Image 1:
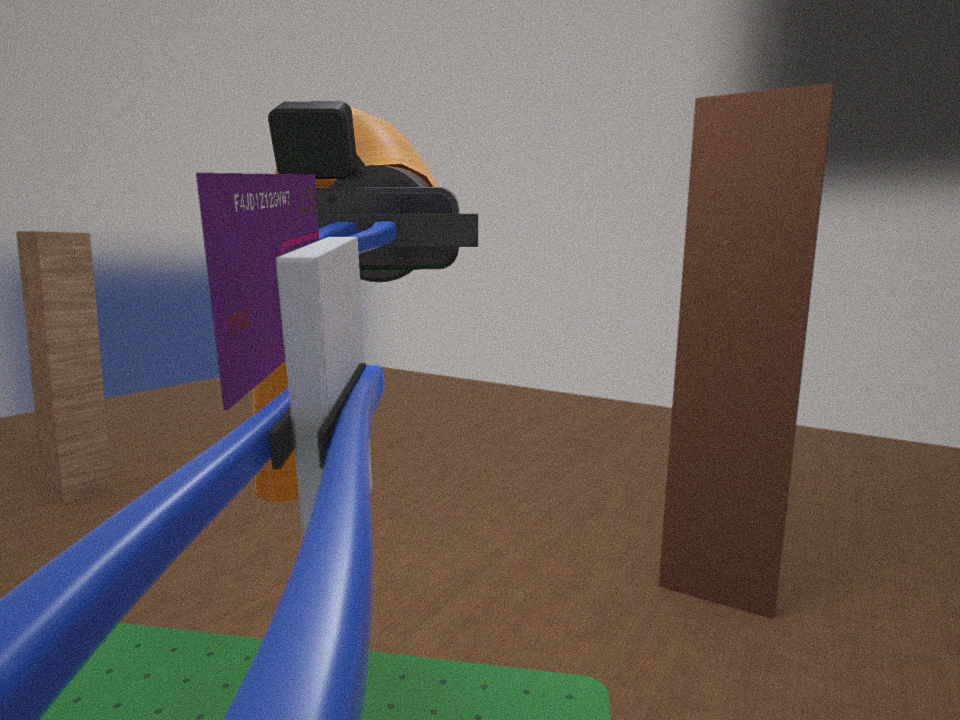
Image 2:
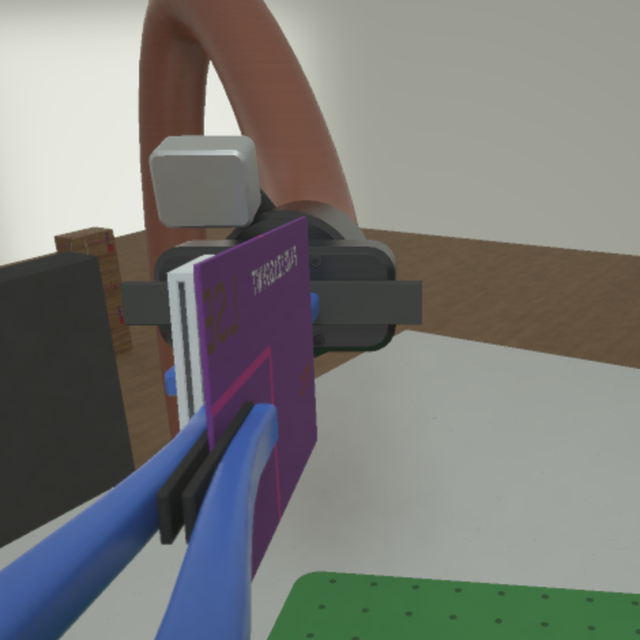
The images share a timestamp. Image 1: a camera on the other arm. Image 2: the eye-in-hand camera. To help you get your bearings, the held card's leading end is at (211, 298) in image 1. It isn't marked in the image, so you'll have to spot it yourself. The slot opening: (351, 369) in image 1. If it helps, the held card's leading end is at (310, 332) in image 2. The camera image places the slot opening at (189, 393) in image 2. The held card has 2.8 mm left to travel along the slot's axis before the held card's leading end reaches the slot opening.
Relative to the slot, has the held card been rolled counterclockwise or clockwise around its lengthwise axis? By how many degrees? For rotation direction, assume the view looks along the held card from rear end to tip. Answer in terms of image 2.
1° counterclockwise

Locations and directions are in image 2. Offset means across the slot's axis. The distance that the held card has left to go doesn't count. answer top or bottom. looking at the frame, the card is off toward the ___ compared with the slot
top

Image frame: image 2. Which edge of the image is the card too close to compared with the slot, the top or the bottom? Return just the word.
top

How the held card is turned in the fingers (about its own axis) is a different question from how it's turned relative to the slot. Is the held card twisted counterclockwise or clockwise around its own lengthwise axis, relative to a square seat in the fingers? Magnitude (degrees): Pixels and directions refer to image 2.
1° counterclockwise

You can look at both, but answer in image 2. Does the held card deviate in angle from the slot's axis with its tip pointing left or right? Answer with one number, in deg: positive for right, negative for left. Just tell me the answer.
2

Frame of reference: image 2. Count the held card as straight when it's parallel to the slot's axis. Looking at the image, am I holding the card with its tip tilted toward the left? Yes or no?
No
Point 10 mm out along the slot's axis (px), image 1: (359, 356)
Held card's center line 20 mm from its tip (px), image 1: (246, 283)
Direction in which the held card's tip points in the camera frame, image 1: [-0.03, 0.28, -0.96]
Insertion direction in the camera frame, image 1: [0.01, 0.28, -0.96]
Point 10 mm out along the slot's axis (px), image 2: (178, 405)
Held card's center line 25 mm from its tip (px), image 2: (291, 356)
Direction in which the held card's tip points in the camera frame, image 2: [0.05, -0.28, 0.96]
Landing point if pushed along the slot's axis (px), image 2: (312, 329)
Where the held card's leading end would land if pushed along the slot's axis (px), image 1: (206, 300)

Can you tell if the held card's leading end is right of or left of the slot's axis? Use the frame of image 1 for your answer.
Left
